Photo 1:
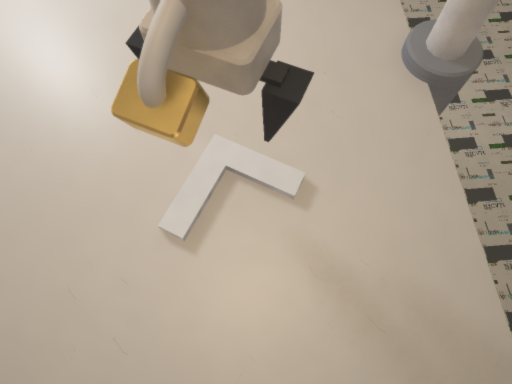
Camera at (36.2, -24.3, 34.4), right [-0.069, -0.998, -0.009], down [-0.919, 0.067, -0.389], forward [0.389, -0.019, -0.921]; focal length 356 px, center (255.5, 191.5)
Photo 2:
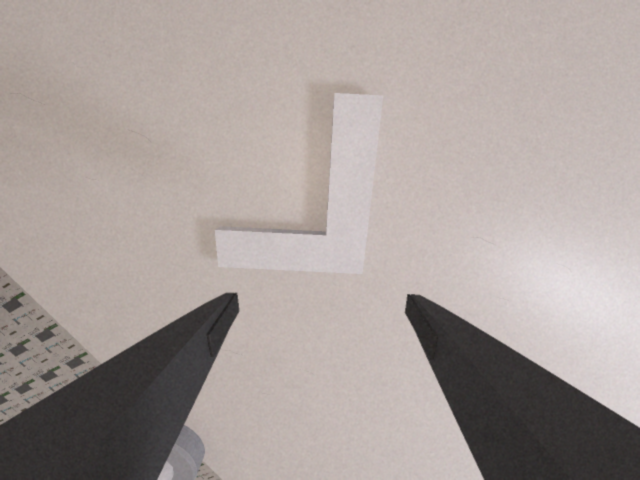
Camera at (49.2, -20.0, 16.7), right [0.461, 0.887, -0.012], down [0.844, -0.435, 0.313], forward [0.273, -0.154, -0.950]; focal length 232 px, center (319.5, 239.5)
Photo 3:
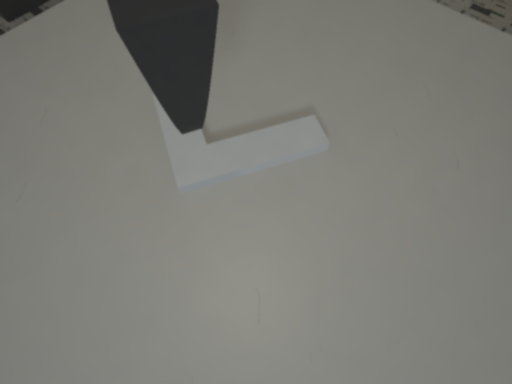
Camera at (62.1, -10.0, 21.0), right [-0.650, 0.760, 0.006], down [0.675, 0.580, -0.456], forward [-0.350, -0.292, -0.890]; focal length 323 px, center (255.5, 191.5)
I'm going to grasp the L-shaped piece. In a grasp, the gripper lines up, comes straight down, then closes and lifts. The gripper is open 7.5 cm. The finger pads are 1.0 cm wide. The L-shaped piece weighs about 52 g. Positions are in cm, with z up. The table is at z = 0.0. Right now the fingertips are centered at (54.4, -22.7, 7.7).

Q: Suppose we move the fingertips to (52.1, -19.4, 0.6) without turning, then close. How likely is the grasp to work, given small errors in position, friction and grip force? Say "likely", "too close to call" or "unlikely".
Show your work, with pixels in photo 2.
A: Open fingertips: (295, 199) and (403, 199)
Their height above the table: 0.6 cm
Way in: clear.
The fingers overlap it by 0.4 cm from their tips.
Width at the pads: 2.8 cm
Once gripped, the pads press on it head-on.
Weight: about 52 g
Center of mass: (316, 216), 2.6 cm horizontally from the middle of where it's gripped
The pads can hold that.
Answer: likely

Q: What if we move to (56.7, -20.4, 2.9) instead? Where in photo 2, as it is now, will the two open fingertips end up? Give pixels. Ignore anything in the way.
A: (311, 272) and (425, 273)

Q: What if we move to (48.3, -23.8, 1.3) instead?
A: (206, 179) and (321, 179)
